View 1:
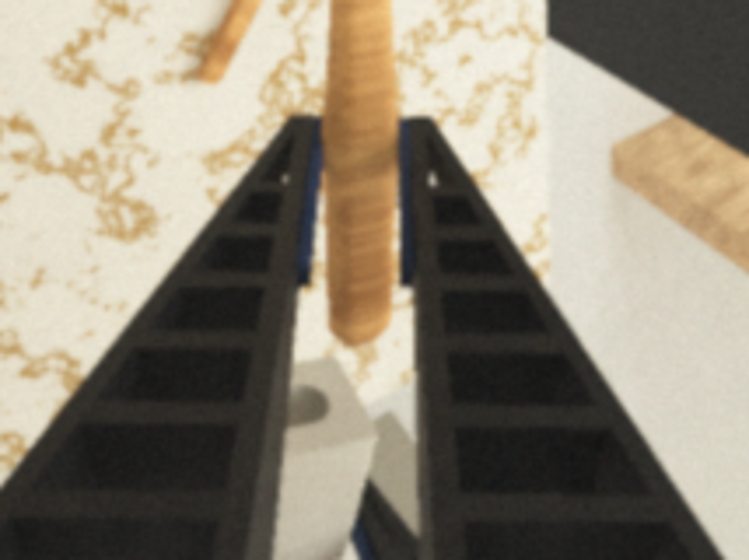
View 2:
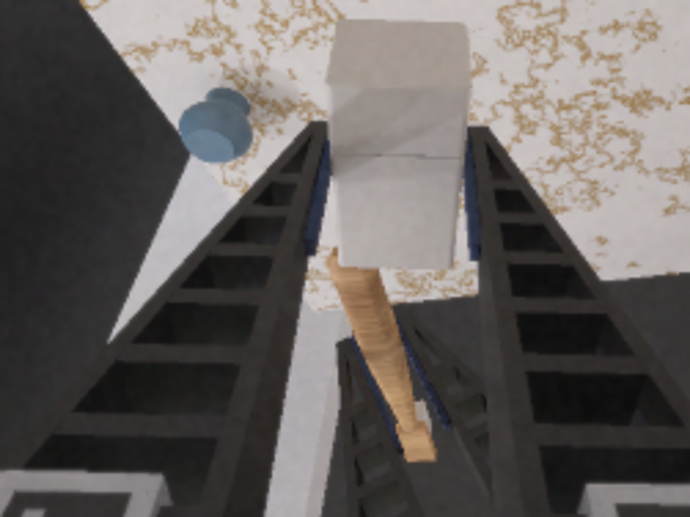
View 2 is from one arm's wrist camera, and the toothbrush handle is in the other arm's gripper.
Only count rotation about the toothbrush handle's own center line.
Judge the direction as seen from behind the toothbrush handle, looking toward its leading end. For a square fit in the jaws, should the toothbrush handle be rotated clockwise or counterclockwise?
Clockwise

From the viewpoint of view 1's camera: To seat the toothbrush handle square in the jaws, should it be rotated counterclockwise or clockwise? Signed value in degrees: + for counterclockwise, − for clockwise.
-24

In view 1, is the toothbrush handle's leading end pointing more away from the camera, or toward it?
Away

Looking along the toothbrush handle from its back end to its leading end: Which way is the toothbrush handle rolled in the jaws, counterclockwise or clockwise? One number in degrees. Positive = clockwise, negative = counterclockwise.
-24
